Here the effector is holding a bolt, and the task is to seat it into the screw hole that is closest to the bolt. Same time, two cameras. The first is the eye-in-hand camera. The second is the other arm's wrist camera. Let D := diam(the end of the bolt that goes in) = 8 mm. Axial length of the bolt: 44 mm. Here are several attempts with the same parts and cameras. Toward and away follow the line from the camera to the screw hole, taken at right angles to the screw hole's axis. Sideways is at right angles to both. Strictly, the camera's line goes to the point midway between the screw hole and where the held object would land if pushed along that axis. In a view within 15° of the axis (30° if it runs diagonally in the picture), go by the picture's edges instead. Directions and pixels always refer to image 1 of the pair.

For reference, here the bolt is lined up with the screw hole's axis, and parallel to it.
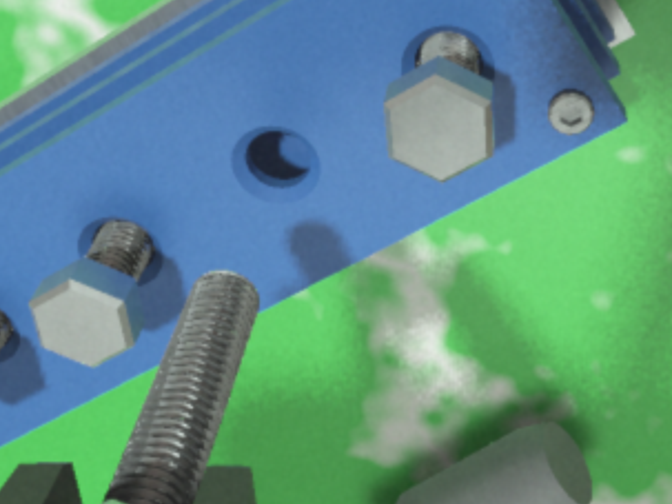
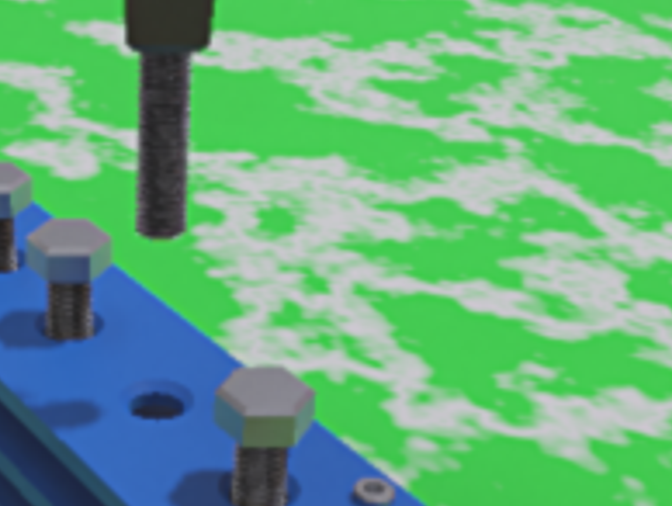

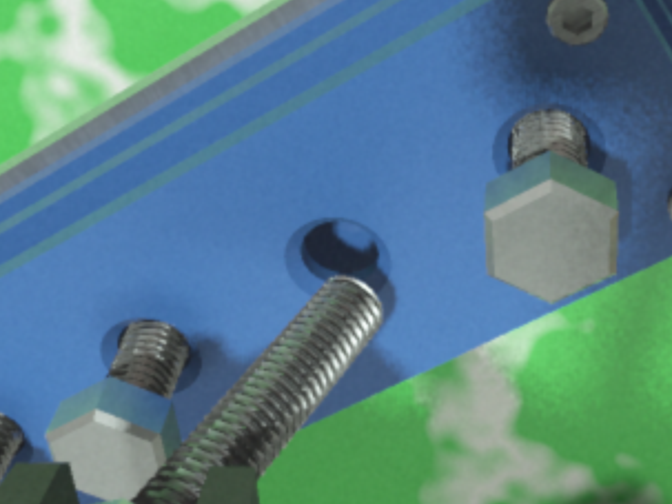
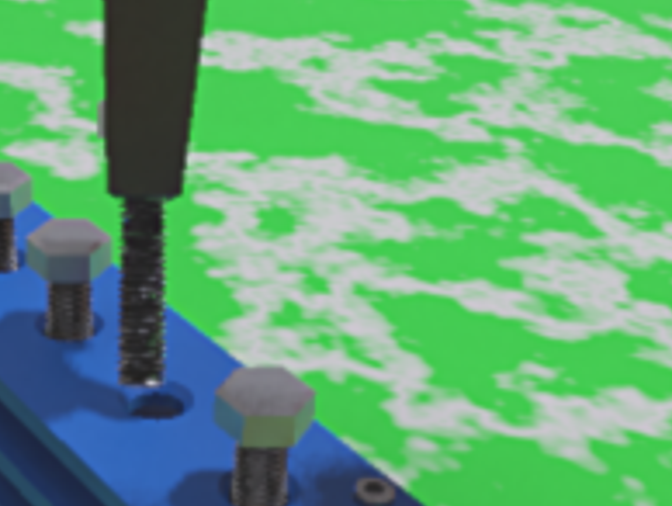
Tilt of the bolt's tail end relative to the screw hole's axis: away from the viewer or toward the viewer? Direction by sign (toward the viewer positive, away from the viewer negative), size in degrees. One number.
-6
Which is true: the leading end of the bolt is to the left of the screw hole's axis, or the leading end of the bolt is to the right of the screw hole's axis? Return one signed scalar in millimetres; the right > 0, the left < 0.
2.8
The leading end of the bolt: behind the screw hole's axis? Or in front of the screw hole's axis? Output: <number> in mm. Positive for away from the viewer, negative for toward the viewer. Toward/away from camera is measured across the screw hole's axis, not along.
1.9
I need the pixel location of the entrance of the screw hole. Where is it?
(337, 261)
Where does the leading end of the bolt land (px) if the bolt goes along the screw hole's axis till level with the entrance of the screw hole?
(358, 279)
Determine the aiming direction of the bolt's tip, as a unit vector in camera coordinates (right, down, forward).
[0.39, -0.49, 0.78]
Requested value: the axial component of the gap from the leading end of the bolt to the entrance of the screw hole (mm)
4.3

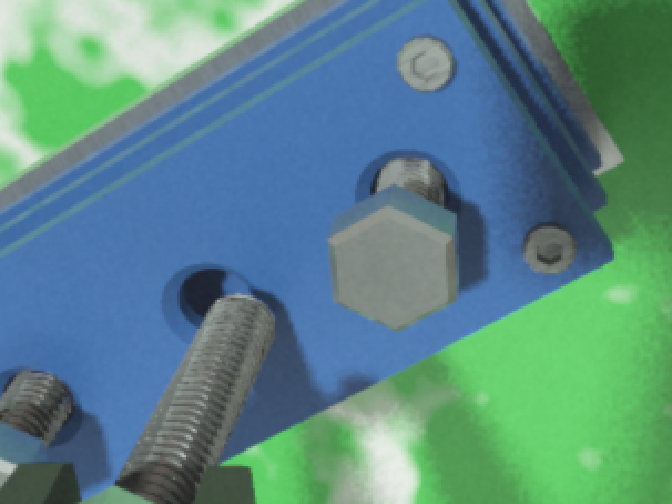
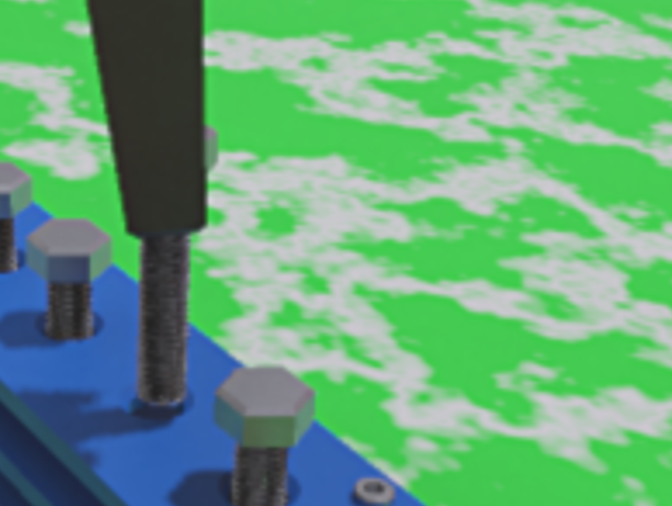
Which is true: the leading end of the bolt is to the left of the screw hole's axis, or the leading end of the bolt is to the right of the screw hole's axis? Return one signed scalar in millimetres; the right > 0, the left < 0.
3.9
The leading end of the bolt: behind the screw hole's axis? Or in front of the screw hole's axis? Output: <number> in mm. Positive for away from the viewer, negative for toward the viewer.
-2.5
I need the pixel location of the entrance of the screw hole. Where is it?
(212, 308)
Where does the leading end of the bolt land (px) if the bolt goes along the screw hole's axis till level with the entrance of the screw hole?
(250, 305)
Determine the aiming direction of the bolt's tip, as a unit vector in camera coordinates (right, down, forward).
[0.06, -0.41, 0.91]
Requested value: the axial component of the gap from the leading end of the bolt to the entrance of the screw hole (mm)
3.8

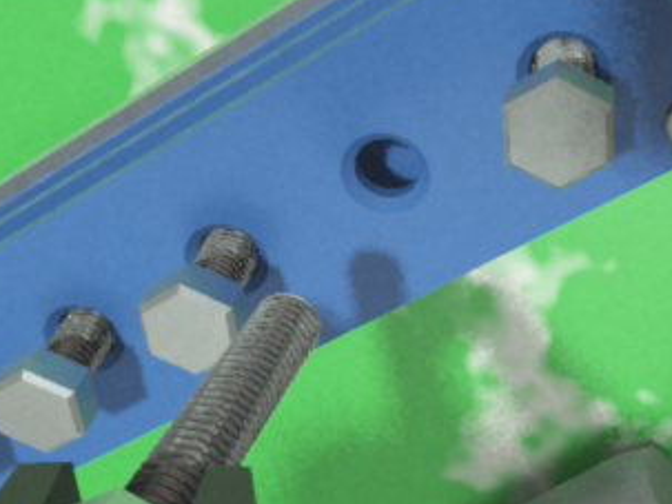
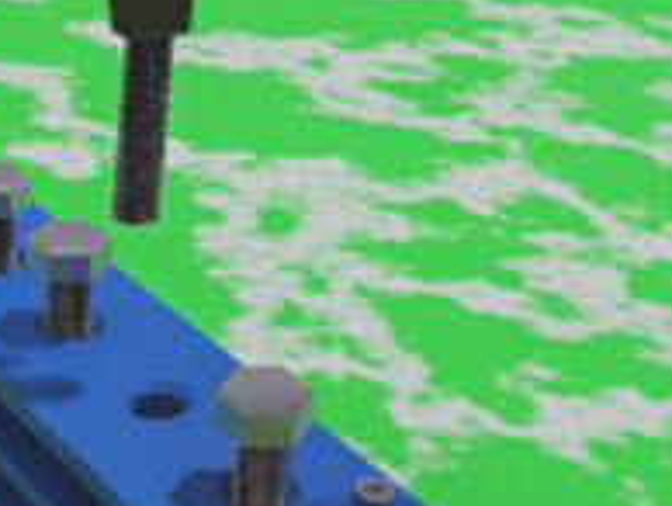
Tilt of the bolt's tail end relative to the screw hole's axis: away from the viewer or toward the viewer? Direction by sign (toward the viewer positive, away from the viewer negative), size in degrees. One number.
1
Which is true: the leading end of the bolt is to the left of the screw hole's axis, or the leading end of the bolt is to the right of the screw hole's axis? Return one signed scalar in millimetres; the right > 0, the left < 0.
-4.4
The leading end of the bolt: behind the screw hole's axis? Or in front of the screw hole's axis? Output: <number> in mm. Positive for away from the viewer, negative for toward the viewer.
5.9
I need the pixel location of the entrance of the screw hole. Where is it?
(385, 173)
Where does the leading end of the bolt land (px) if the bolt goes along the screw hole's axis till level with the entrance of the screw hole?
(341, 197)
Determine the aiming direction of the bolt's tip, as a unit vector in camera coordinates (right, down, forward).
[0.20, -0.42, 0.89]
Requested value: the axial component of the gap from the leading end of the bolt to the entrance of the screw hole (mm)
28.6

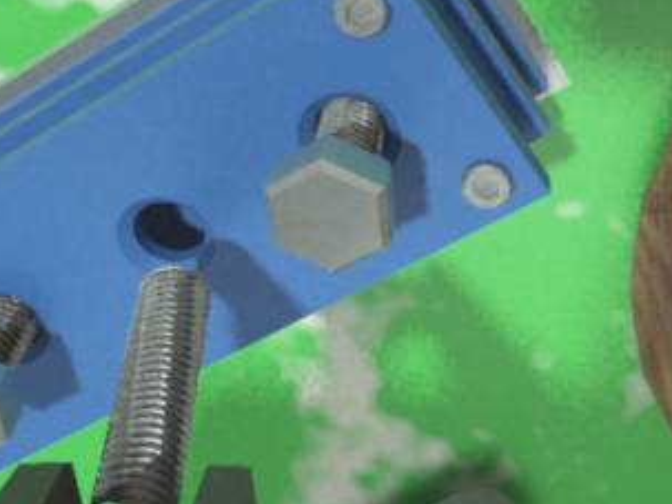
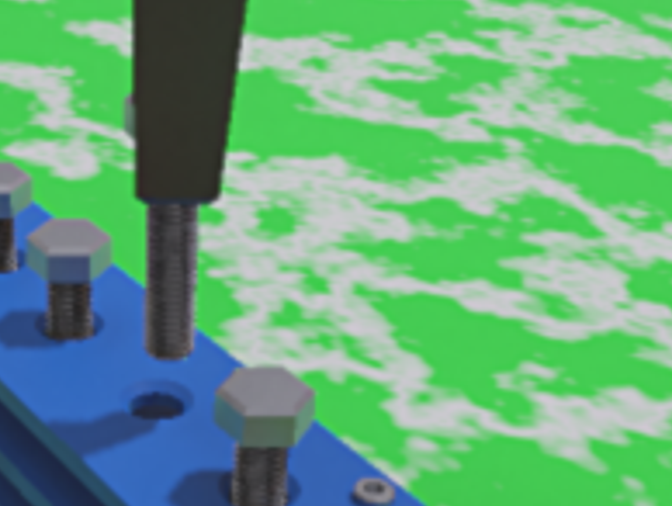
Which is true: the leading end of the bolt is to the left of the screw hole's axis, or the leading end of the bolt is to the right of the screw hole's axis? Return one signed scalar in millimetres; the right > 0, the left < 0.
3.5
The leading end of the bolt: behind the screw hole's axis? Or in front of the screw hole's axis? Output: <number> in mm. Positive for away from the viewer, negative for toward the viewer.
-3.5
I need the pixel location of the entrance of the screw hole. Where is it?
(165, 239)
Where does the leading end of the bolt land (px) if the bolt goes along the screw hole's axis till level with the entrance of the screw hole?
(202, 229)
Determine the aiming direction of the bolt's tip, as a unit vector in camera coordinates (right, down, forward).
[-0.11, -0.53, 0.84]
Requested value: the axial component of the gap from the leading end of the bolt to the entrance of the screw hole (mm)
12.5

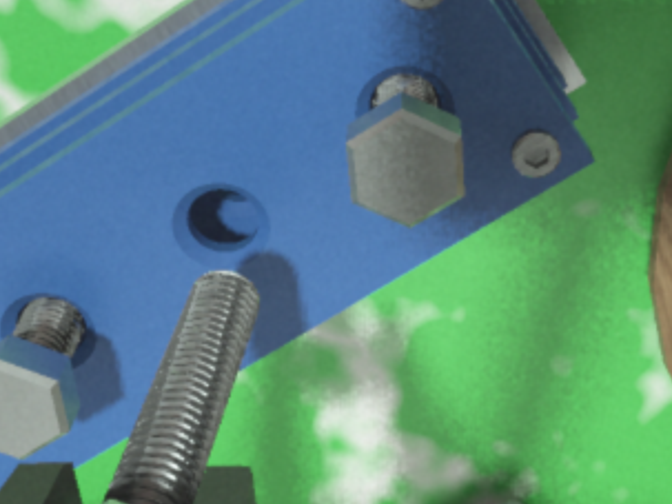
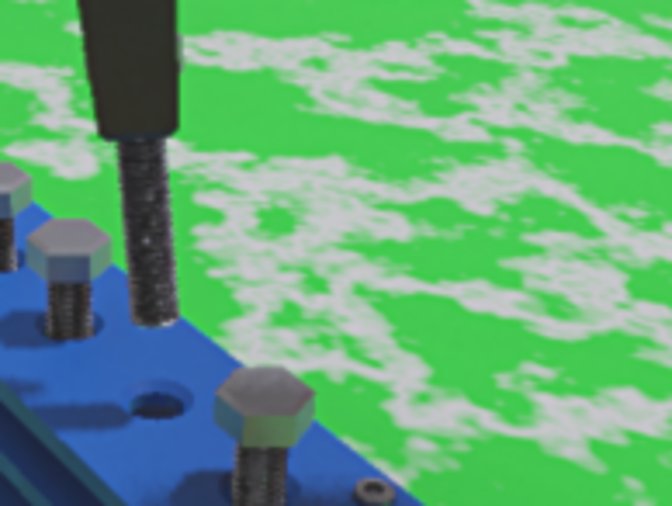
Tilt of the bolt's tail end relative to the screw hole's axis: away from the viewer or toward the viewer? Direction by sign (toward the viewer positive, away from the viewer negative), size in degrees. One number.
-7
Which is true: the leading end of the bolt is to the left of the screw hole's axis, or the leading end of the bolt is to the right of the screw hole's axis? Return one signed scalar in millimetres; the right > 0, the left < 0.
2.8
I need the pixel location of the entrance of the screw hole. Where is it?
(221, 226)
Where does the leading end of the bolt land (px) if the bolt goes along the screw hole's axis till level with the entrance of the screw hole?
(243, 230)
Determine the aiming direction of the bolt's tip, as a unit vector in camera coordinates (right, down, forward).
[0.03, -0.51, 0.86]
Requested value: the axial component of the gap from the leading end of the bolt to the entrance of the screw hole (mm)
16.3
